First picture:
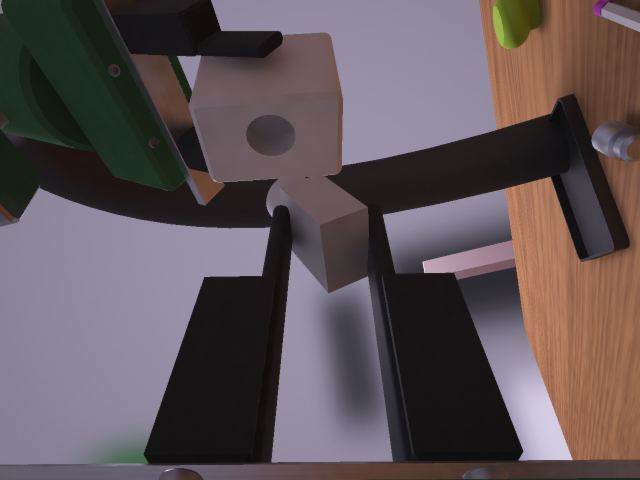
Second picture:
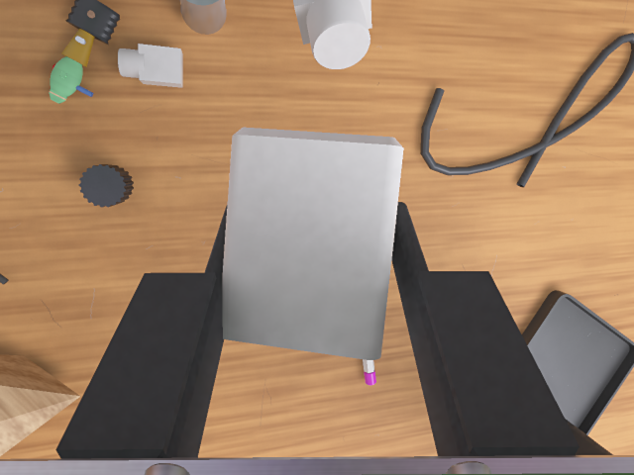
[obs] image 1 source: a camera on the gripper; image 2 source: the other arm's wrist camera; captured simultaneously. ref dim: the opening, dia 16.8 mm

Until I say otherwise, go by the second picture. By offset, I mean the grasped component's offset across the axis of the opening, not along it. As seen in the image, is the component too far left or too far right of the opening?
Too far right

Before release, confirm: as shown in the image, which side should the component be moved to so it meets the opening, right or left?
Left

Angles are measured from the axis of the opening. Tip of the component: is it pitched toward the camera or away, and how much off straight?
Toward, 27°

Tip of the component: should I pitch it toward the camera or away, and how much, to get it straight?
Away, 27°

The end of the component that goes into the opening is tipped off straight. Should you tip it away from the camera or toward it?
away

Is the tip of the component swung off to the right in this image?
Yes.

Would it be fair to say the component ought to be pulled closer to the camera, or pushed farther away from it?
pulled

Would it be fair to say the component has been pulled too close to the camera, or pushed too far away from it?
pushed

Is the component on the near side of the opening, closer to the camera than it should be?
No
